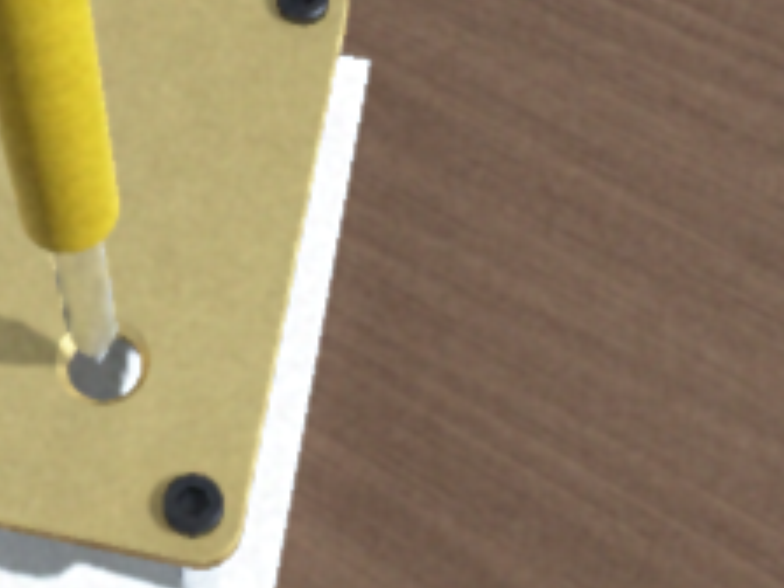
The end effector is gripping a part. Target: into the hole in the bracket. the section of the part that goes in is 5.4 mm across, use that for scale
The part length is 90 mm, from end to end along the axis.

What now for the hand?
It's lined up and straight, so guide it straight in.
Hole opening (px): [102, 360]
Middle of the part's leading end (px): [98, 359]
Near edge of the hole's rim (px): [109, 395]
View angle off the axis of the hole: 25°
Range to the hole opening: 21.3 cm
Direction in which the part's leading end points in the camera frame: [0.06, 0.59, 0.81]
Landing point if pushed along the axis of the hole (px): [99, 367]
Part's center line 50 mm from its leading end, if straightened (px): [52, 124]
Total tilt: 0°
